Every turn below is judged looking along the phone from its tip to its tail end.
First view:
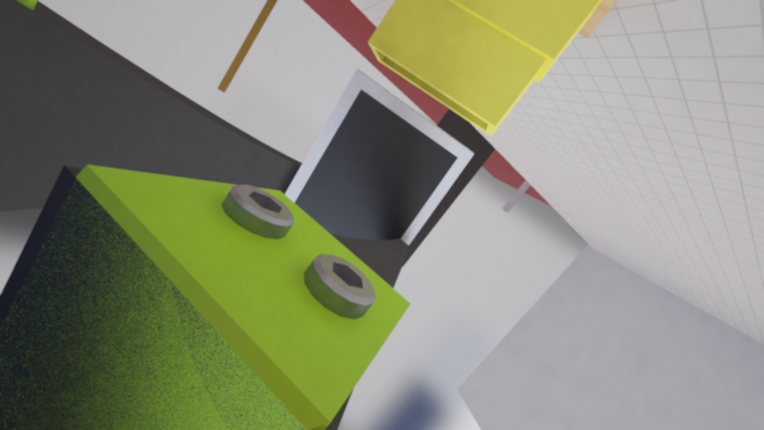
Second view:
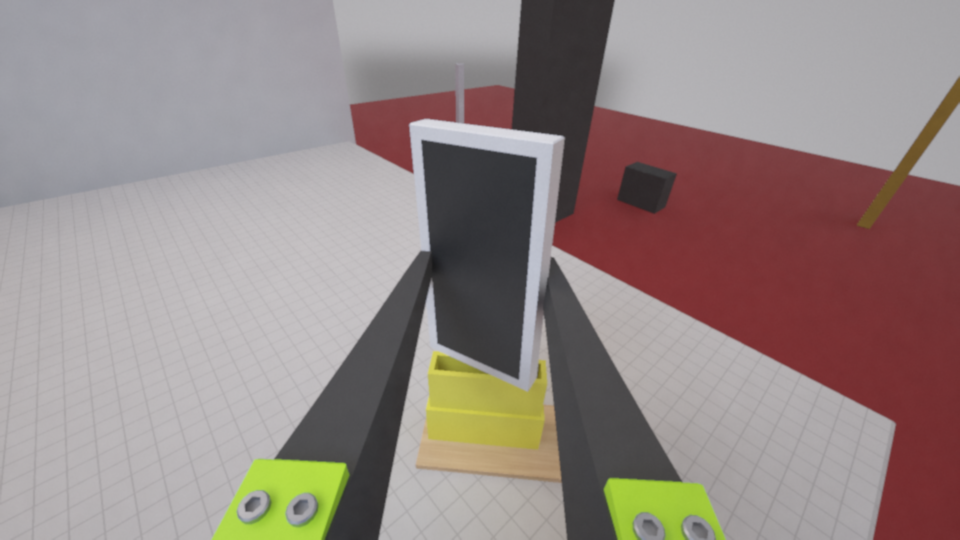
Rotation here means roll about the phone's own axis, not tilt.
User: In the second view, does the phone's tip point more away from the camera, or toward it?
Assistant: away
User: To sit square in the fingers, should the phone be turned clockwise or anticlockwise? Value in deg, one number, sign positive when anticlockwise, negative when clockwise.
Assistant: -28.9
